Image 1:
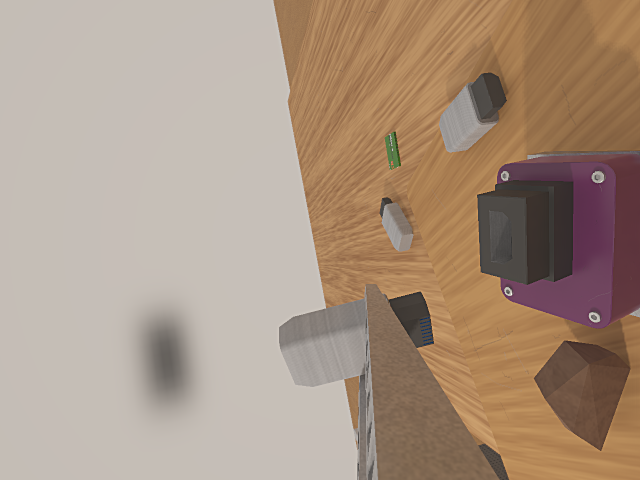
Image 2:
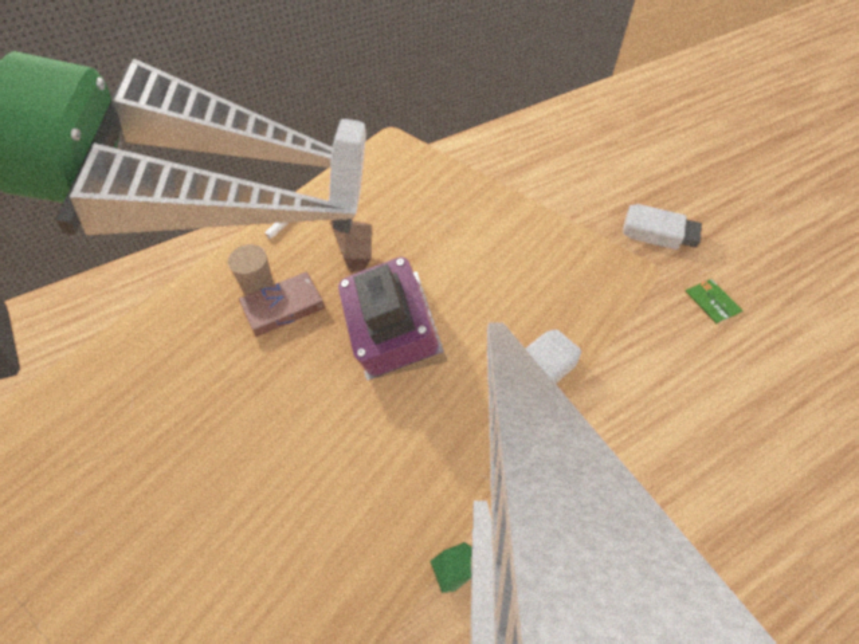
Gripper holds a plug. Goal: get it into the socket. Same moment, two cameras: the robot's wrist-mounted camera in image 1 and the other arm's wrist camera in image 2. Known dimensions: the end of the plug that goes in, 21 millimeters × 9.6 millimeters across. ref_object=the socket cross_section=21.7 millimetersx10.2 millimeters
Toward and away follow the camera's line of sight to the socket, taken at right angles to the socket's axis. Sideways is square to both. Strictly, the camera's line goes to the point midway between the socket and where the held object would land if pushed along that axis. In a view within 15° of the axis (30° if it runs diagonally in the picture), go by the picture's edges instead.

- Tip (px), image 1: [428, 320]
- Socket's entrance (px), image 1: [500, 238]
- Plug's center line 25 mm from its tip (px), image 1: [362, 337]
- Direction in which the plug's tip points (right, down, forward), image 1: [0.97, -0.26, -0.04]
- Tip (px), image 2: [343, 221]
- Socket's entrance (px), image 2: [376, 291]
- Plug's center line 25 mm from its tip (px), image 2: [346, 182]
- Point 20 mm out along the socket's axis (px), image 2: [364, 272]
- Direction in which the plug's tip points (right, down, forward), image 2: [-0.16, 0.71, 0.69]
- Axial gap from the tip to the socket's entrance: 40.4 mm
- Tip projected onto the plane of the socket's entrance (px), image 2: [367, 263]
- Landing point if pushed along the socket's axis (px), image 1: [503, 290]
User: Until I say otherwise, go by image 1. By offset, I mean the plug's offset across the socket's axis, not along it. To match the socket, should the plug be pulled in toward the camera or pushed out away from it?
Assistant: Pulled in
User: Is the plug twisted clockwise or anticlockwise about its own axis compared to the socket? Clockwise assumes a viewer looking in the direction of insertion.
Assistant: Clockwise
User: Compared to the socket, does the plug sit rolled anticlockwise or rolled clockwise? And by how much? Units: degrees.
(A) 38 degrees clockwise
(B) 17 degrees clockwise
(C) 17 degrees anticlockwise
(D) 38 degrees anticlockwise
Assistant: B
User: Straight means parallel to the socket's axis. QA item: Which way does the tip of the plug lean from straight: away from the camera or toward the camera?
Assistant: The tip leans 27° toward the camera.
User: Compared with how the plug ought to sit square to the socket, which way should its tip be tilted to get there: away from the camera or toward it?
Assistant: Away from the camera
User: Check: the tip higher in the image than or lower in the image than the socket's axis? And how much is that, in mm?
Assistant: 19.9 mm lower
